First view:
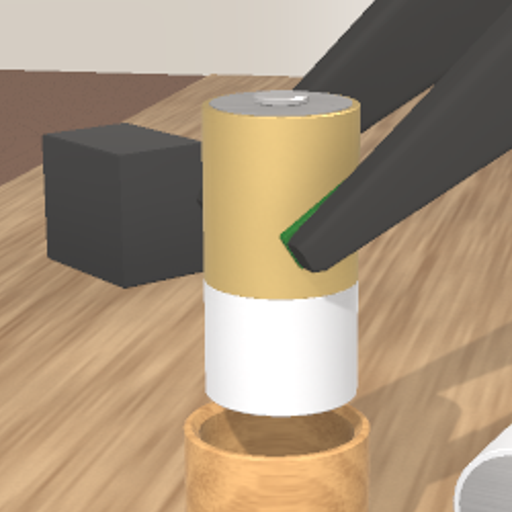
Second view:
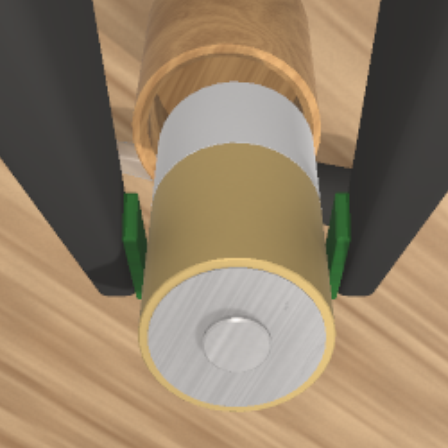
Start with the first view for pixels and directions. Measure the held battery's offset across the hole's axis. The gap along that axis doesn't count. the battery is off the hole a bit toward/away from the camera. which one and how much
toward, 1 mm
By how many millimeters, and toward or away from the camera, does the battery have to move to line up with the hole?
1 mm away from the camera.
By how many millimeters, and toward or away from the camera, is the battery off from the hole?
1 mm toward the camera.
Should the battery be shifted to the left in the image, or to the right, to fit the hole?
It should be shifted to the left.
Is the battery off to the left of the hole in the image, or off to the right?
It's off to the right.
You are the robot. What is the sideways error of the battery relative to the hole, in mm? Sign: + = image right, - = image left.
+1 mm
